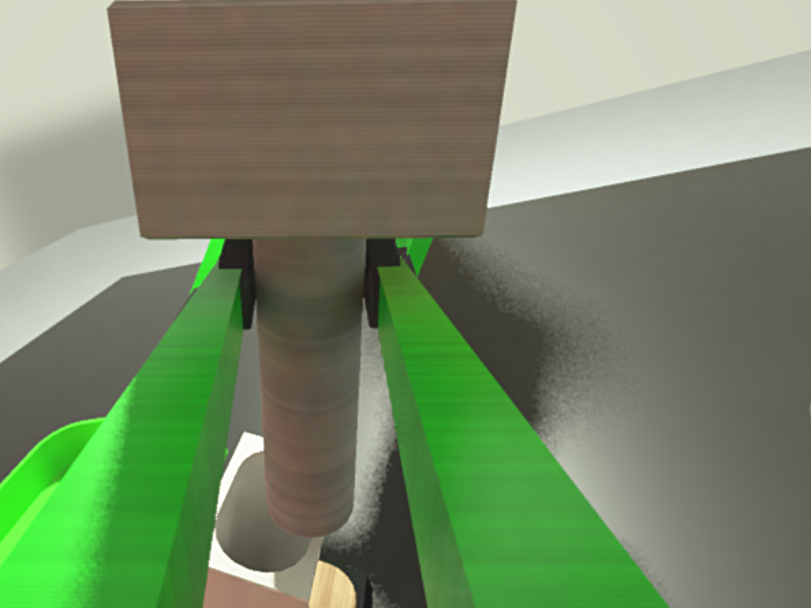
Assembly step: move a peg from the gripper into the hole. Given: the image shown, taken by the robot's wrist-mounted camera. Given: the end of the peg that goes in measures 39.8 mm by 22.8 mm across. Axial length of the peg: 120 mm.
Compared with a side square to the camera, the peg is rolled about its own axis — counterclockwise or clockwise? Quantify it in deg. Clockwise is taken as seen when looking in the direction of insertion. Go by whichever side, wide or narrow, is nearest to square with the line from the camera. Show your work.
Across its tip, its midline runs from (267, 471) to (351, 471)
Square to the camera, that would run from (267, 470) to (351, 471)
So it's rolled about 0°
Answer: 0 deg
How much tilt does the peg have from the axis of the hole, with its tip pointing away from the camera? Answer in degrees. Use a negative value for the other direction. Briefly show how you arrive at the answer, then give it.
If it were straight, the peg would be seen about 47° from end-on
It's seen about 42° from end-on
Its back end leans 47 - 42 = 5° towards the camera, so its tip points away from the camera
Answer: 5
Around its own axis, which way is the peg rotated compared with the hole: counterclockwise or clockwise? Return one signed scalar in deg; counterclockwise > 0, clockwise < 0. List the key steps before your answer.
Across its tip, its midline runs from (267, 471) to (351, 471)
Matched to the hole, that would run from (269, 463) to (351, 479)
So it's rolled about 12° counterclockwise
Answer: 12
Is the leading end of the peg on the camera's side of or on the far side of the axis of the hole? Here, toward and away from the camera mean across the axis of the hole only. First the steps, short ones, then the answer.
Tip at (309, 471), hole at (271, 503)
Gap along the axis ≈ 12.5 mm
Pushed straight in, it lands at (302, 505)
Its miss has a component of 5.1 px away from the camera
Scale that way ≈ 2.85 px/mm
Offset = 5.1 / 2.85 = 1.8 mm
Answer: Far side
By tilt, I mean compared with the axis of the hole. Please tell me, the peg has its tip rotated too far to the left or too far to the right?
Too far to the right.
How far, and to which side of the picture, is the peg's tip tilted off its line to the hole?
9° to the right
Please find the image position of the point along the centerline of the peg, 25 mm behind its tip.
(309, 400)
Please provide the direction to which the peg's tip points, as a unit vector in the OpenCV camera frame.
[0.02, 0.90, 0.44]
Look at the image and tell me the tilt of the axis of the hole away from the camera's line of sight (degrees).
43
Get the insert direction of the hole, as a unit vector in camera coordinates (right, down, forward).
[-0.15, 0.92, 0.37]
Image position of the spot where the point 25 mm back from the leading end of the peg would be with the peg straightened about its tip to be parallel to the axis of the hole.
(325, 396)
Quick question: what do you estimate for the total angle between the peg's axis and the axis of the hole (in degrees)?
10
